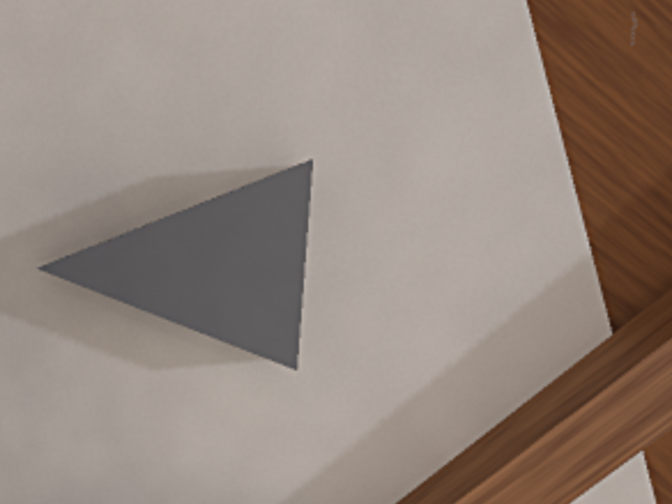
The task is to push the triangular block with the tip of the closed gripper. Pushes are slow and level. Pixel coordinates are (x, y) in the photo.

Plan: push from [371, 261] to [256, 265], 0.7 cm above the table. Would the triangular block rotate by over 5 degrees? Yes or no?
No
